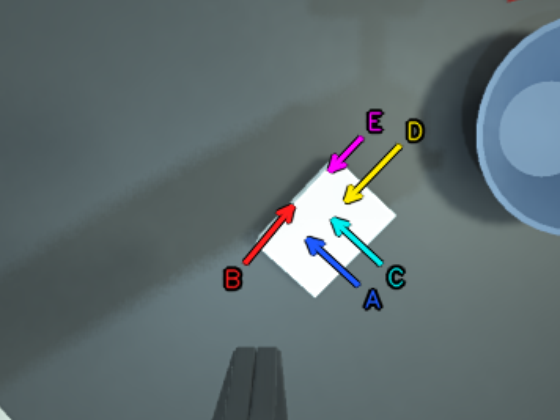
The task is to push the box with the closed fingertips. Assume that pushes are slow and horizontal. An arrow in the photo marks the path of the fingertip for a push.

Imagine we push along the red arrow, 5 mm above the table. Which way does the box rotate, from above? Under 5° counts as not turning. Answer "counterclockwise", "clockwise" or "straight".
clockwise
